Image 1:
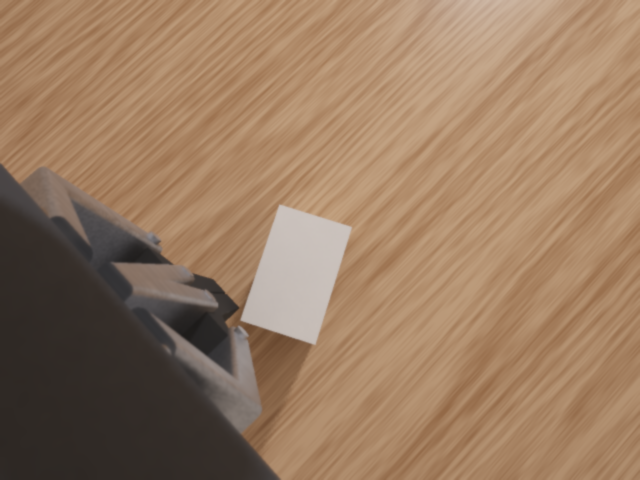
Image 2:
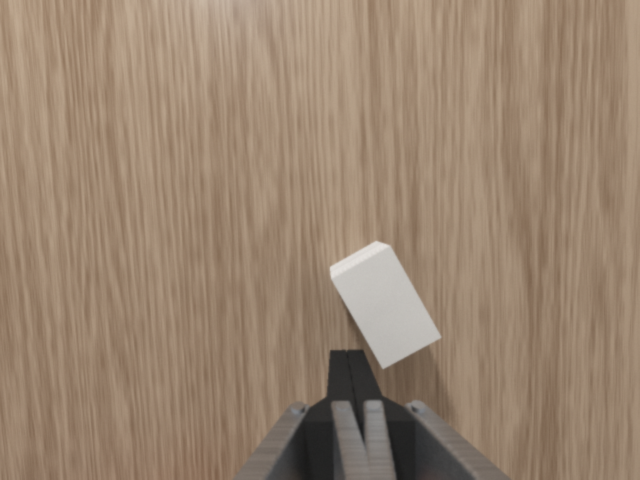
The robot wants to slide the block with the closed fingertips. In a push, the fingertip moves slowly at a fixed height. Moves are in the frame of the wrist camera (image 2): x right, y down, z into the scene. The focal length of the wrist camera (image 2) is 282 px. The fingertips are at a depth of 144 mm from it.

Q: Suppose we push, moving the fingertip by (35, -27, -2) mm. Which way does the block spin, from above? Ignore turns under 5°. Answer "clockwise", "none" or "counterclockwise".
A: counterclockwise
